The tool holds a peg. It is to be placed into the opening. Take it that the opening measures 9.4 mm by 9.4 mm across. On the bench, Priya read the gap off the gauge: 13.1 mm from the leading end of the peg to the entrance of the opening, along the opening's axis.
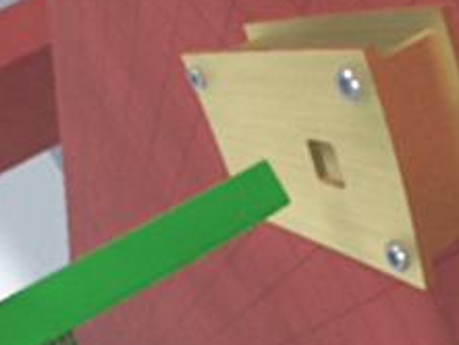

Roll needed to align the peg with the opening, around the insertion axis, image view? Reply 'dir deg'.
cw 26

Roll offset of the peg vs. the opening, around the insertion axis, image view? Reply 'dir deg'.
ccw 26

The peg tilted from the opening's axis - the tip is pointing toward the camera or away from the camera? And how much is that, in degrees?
7 deg away

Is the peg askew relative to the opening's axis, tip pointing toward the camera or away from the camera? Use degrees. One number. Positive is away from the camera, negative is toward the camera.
7

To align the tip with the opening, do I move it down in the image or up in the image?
Down

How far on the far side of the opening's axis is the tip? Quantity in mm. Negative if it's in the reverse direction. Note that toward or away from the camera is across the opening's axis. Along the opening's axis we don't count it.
0.0

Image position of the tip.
(268, 187)

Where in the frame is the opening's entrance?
(325, 163)

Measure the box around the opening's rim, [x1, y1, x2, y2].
[304, 137, 347, 190]

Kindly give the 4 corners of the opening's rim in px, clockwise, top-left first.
(304, 137), (332, 143), (347, 190), (319, 182)
